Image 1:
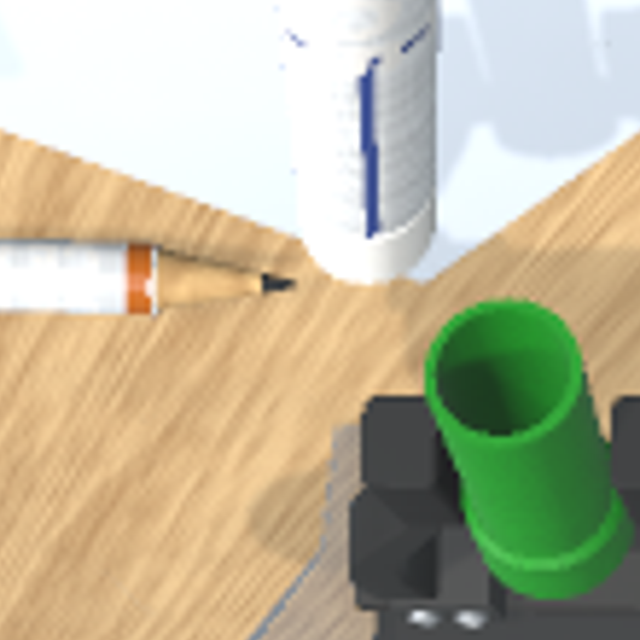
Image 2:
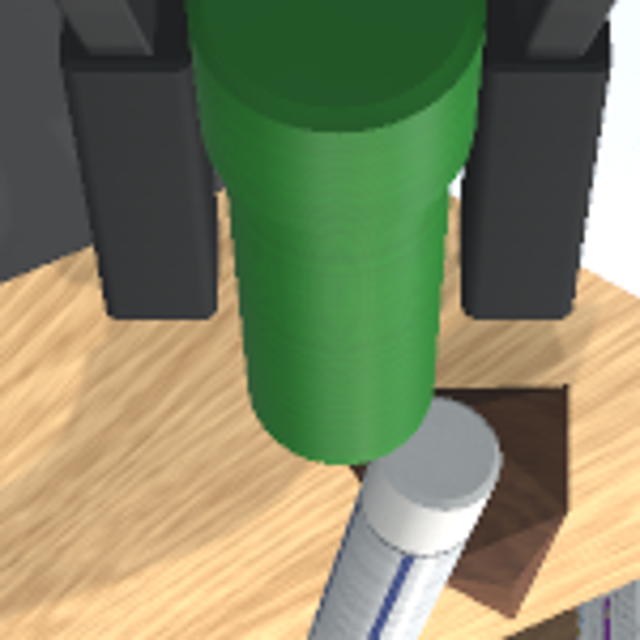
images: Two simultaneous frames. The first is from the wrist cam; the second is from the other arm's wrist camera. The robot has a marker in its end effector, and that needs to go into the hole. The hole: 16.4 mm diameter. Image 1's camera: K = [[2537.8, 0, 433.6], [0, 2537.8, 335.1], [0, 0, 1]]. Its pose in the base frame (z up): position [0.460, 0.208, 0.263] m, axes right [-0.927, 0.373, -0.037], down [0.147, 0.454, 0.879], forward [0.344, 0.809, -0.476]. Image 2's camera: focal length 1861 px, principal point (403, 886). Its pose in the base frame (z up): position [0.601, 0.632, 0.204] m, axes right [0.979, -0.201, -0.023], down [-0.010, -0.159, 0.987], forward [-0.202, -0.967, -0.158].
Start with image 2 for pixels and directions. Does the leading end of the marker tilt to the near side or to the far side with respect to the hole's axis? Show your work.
Leading end at (441, 449)
50 mm back along its center line: (368, 620)
If it were straight, that would be at (425, 613)
The difference has a component of 11.2 px to the near side
At about 6.52 px/mm, that's 11.2 / 6.52 = 1.7 mm
Its back end leans asin(1.7 / 50) = 2° that way, so its leading end points to the far side
Answer: far side
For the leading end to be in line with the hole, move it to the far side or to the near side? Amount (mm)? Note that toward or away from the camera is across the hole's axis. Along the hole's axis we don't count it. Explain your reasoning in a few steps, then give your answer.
Image 2: leading end at (441, 449), hole at (340, 379)
Image 1: leading end at (368, 225), hole at (502, 371)
Let g be the gap along the axis, d the offset away from image 2's camera, and s the offset to the right in image 2
s ≈ 11.3 mm
In image 2 it looks 7.9 mm out along the axis: 0.49 g - 0.87 d + 0.05 s = 7.9
In image 1 it looks 20.2 mm out along the axis: 0.4 g + 0.87 d + 0.27 s = 20.2
Solving: g = 27.5 mm, d = 7.1 mm
Answer: 7.1 mm to the near side
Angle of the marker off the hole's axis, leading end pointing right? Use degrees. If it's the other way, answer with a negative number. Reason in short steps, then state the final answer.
Leading end at (441, 449)
50 mm back along its center line: (368, 620)
If it were straight, that would be at (425, 613)
The difference has a component of 56.3 px left
At about 6.98 px/mm, that's 56.3 / 6.98 = 8.1 mm
Its back end leans asin(8.1 / 50) = 9° that way, so its leading end points right
Answer: +9
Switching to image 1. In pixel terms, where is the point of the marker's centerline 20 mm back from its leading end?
(364, 146)
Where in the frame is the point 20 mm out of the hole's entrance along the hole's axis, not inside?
(478, 303)
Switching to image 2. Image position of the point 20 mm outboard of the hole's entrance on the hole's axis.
(341, 470)
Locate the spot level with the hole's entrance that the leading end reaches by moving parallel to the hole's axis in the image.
(453, 324)
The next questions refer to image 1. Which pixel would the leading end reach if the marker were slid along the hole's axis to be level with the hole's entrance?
(409, 323)
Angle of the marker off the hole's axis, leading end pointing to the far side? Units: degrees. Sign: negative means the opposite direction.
+5
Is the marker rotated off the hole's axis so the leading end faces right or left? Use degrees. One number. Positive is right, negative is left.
-8
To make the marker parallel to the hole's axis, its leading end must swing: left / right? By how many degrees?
8° right
